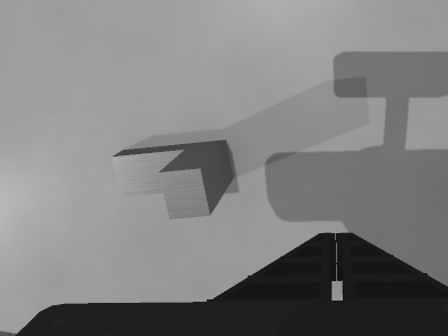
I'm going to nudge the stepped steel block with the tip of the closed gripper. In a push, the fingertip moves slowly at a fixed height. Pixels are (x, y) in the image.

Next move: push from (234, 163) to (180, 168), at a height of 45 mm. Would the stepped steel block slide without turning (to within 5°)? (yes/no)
no
